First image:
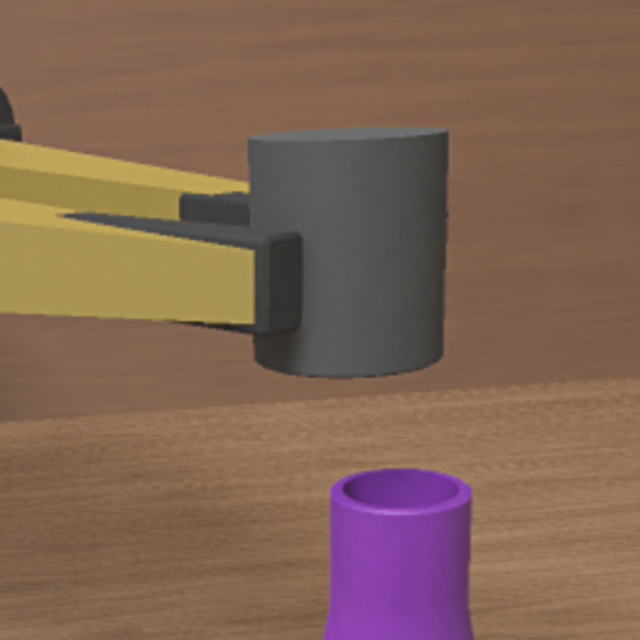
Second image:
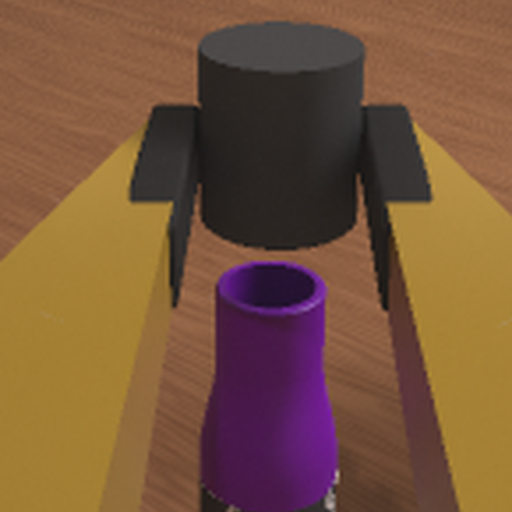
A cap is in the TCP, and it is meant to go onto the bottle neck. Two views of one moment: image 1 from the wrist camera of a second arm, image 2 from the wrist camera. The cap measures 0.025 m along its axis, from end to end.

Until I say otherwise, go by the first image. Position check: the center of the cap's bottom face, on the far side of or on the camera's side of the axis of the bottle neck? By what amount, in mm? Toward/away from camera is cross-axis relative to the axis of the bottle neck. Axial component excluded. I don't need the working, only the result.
3.3 mm to the far side
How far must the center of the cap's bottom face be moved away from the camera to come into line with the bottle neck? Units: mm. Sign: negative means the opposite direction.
-3.3
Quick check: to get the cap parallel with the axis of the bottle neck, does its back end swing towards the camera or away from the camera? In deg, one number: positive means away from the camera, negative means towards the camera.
0
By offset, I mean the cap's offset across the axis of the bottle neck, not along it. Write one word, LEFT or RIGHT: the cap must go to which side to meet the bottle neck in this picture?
RIGHT
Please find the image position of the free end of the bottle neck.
(400, 488)
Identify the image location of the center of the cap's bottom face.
(347, 356)
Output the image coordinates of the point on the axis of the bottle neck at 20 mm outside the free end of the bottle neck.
(402, 323)
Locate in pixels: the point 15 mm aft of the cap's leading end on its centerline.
(347, 228)
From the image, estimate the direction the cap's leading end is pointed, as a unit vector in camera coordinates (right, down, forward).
[0.04, 0.94, 0.35]
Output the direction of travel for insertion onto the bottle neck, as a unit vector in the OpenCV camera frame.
[0.04, 0.94, 0.35]
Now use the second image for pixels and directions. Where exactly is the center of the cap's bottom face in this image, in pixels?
(278, 215)
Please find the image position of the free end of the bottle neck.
(270, 285)
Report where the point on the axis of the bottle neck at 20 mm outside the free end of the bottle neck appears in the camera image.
(273, 166)
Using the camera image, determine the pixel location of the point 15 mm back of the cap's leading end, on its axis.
(280, 117)
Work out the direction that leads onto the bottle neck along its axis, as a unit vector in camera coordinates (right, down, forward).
[0.00, 0.93, 0.37]
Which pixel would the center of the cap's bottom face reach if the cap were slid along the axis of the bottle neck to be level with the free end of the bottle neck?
(276, 309)
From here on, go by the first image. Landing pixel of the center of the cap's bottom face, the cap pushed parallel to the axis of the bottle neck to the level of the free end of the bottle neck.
(347, 480)
